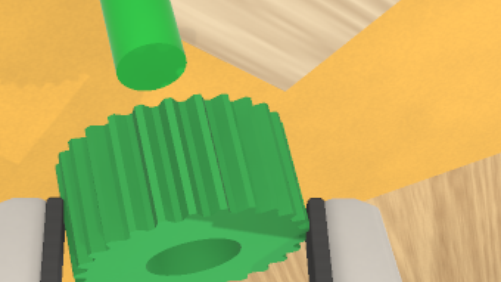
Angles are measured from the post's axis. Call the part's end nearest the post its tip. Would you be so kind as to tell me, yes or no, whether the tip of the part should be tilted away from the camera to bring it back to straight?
Yes
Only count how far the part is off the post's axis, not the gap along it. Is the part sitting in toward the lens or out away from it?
out
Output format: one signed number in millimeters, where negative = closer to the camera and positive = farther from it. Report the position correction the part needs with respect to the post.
-1.1
